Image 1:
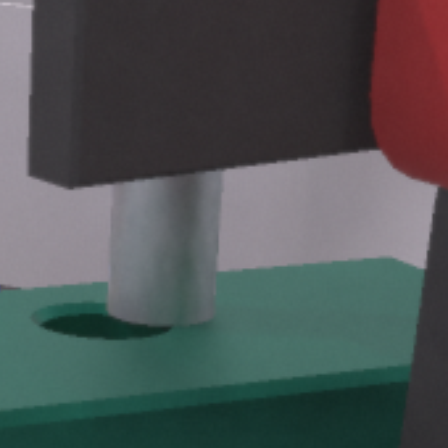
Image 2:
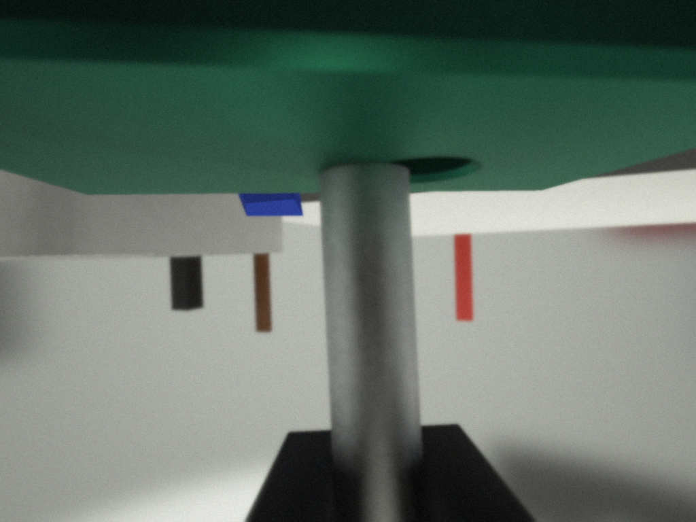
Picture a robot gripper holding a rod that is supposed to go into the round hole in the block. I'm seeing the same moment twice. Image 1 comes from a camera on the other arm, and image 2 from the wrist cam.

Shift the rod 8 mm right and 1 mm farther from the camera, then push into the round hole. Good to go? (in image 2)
Yes. It's already straight, so go ahead.
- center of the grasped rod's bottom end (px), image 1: [160, 311]
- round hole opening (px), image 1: [102, 320]
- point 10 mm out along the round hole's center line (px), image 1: [107, 230]
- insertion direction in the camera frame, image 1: [-0.04, 0.92, 0.39]
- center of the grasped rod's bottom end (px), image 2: [363, 175]
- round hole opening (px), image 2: [420, 172]
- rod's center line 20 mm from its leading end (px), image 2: [370, 323]
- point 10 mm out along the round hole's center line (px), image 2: [422, 246]
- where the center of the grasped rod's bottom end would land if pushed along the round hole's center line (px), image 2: [363, 173]
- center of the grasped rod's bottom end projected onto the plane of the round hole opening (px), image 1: [160, 313]
